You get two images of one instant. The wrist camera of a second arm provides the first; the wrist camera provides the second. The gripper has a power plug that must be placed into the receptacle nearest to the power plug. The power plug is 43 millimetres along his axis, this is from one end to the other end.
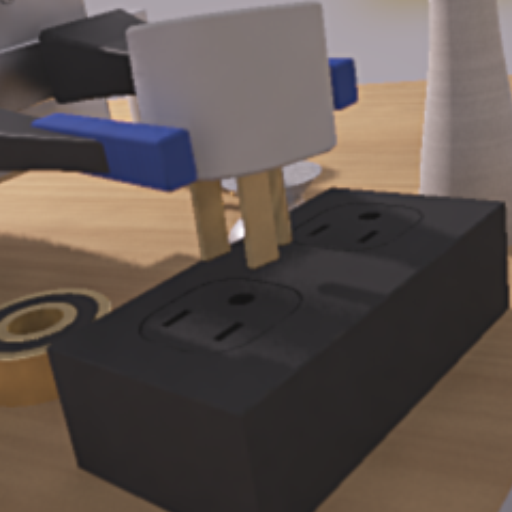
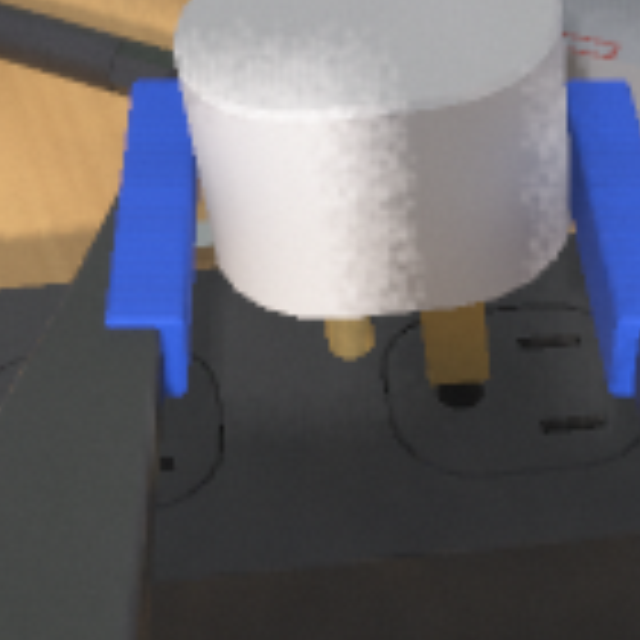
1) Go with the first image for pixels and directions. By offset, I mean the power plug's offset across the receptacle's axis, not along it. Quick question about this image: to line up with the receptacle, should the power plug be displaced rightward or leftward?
It should be displaced leftward.
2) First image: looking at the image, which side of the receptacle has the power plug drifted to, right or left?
right
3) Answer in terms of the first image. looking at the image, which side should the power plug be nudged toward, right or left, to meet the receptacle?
left
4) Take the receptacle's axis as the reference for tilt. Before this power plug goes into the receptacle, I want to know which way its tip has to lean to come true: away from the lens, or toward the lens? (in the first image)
Away from the lens
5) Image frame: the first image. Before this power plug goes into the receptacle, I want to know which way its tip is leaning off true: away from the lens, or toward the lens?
Toward the lens
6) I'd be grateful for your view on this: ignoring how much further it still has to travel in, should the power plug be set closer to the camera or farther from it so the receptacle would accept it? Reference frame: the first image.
closer
